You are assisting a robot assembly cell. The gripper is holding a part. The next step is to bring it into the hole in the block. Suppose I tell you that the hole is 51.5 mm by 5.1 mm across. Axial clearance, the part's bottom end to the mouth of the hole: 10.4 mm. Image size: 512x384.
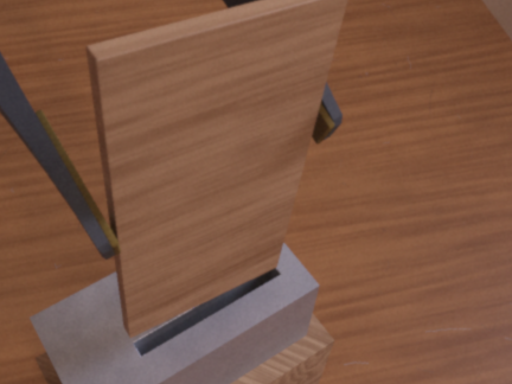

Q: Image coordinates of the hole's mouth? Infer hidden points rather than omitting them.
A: [209, 307]
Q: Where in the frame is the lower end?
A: [204, 295]
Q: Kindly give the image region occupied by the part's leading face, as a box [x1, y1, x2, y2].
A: [123, 257, 277, 338]
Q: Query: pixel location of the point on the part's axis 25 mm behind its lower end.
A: [208, 246]
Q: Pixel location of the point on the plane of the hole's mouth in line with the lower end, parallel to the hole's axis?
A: [205, 310]
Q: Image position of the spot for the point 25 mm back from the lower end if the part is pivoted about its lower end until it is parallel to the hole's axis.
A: [200, 252]
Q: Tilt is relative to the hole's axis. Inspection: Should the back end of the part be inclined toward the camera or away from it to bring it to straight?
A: The back end should be inclined 4° toward the camera.
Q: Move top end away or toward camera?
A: toward
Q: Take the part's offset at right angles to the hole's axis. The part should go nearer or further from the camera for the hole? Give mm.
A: Further, 1.2 mm.
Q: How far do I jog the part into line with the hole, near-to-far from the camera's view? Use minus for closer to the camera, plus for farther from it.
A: +1.2 mm
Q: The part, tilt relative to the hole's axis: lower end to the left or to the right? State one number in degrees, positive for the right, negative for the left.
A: -6
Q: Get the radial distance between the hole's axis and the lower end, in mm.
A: 1.7
